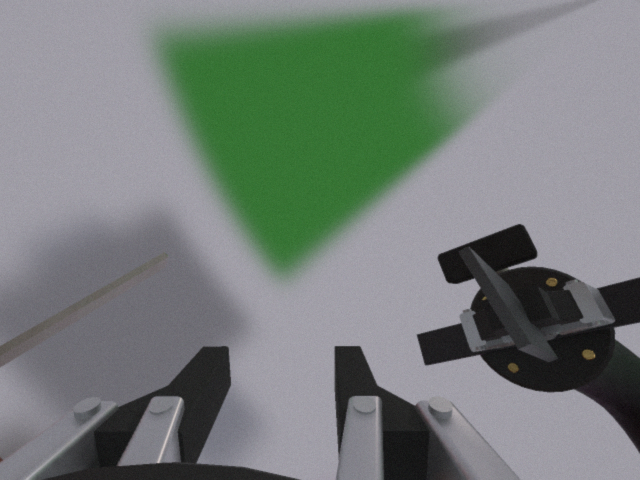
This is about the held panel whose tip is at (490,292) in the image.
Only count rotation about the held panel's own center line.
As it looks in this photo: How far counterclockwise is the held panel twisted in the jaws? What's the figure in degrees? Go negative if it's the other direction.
10
